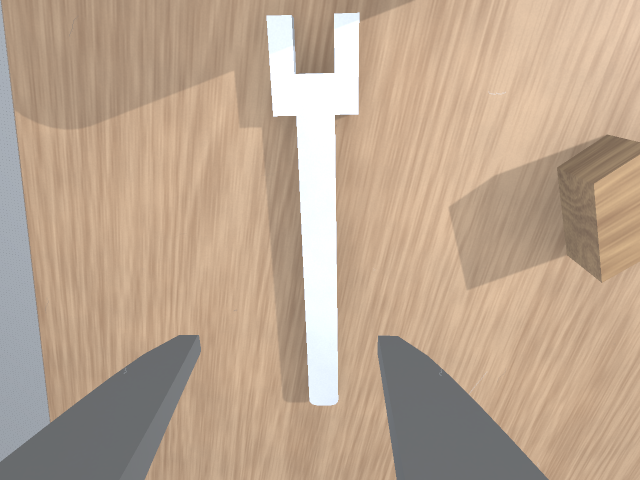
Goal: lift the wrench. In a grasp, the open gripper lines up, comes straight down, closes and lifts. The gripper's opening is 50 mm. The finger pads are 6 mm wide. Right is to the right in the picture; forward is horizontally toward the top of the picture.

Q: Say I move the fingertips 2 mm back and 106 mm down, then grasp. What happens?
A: It's held firmly, and lifts cleanly.

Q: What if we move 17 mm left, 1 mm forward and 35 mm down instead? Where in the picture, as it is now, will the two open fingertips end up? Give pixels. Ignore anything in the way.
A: (180, 278) and (318, 278)

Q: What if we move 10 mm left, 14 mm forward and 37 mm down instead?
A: (198, 244) and (340, 243)

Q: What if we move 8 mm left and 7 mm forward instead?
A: (168, 320) and (349, 320)

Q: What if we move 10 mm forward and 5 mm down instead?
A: (201, 300) and (377, 301)

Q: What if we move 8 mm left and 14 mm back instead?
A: (178, 380) and (347, 381)

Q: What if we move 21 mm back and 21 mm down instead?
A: (224, 357) and (368, 357)

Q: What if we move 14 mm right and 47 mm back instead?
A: (258, 462) and (413, 464)
